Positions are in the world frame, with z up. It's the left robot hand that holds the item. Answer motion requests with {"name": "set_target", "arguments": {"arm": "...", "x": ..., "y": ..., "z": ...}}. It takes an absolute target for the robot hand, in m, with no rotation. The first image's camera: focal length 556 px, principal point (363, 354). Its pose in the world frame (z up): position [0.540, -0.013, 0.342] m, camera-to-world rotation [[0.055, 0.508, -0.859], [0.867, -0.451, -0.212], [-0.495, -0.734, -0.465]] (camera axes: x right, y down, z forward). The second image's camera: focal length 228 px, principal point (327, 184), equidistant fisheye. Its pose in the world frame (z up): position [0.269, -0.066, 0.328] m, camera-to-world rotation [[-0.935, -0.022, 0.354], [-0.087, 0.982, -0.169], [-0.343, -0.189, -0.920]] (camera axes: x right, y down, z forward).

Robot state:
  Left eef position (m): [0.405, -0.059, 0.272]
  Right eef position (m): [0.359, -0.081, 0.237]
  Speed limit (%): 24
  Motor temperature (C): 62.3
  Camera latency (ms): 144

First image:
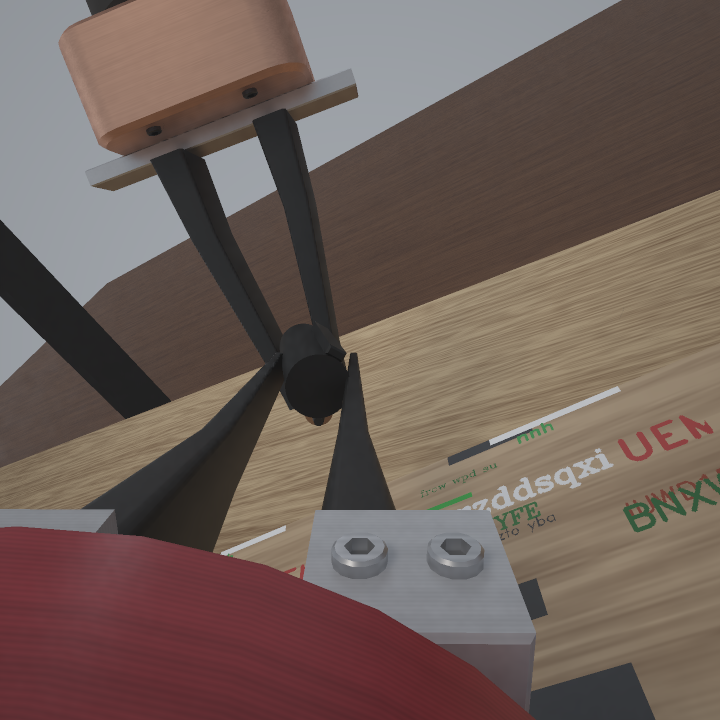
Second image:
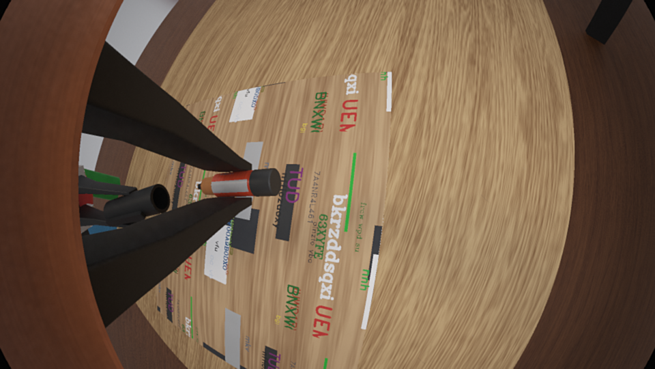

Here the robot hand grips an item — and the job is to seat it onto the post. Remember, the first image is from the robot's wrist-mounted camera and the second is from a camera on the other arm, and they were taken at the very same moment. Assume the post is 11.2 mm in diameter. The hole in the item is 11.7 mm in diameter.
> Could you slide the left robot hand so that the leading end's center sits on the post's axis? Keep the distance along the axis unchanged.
{"name": "set_target", "arguments": {"arm": "left", "x": 0.409, "y": -0.070, "z": 0.245}}
